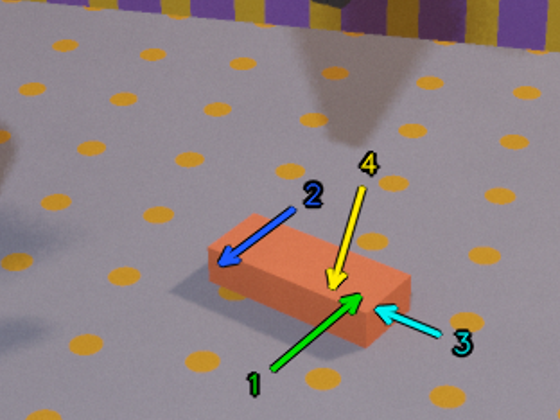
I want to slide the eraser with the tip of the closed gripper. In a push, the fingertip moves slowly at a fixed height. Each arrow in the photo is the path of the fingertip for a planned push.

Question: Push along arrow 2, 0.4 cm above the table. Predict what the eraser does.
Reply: It slides, and turns counterclockwise by about 30° (seen from above).
